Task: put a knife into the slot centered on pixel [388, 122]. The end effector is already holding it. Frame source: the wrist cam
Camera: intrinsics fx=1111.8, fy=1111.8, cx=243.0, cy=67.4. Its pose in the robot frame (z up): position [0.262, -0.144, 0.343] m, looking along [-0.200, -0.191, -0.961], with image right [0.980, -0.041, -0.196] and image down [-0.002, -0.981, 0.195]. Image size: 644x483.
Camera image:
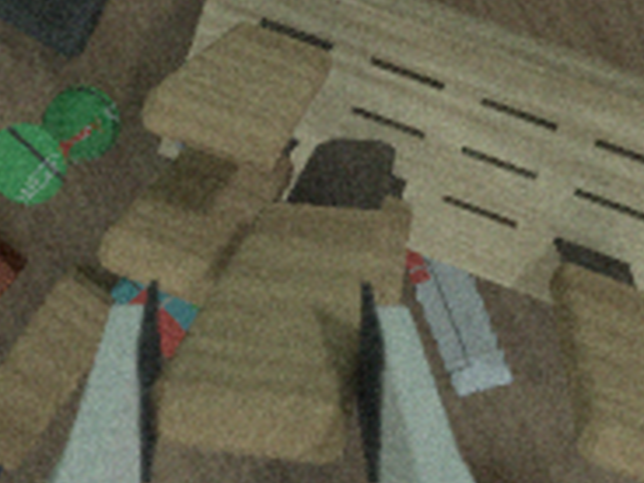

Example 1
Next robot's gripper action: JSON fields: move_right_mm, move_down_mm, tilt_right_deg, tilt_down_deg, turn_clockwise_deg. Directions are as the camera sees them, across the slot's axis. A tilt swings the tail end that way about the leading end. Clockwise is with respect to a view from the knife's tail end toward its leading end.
{"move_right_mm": 5.0, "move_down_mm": 0.4, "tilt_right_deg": 1, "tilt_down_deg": 0, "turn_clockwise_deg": 18}
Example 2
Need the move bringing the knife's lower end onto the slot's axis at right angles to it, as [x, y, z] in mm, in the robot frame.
[4.9, -0.6, 0.0]
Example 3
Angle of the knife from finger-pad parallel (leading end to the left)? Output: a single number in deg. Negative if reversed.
-11
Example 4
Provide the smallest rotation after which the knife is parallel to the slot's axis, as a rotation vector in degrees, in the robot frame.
[0, 1, 0]
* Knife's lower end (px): (359, 140)
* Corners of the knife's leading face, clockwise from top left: (335, 137), (385, 141), (385, 143), (334, 140)
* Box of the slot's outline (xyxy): [350, 105, 426, 139]
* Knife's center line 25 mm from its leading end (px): (346, 172)
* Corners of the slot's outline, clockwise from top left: (353, 105), (426, 132), (423, 139), (350, 112)
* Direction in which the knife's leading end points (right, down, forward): [0.21, -0.19, 0.96]
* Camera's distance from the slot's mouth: 26.7 cm
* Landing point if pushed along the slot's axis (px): (367, 120)
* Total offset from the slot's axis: 5.0 mm
